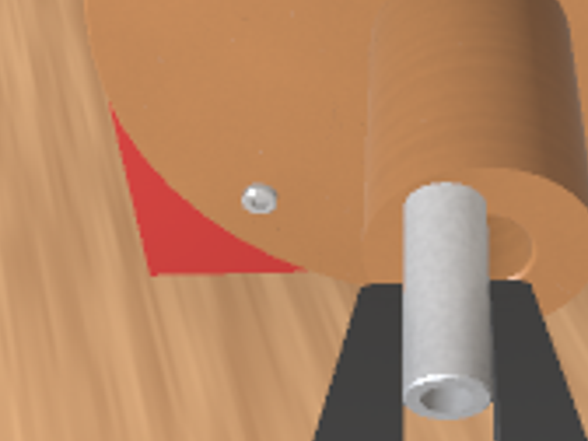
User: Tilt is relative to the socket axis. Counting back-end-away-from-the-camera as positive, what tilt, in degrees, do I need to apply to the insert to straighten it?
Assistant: -9 degrees
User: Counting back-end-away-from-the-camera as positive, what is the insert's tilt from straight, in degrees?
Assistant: 9 degrees
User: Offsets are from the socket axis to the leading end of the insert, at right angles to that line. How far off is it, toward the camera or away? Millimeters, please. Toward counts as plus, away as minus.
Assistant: +9.3 mm
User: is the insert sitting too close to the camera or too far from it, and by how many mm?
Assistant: too close to the camera, 9.3 mm
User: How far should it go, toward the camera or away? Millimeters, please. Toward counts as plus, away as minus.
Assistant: -9.3 mm
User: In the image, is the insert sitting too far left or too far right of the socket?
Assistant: Left
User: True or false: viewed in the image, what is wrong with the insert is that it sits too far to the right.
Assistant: False
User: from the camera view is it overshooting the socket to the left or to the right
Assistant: to the left
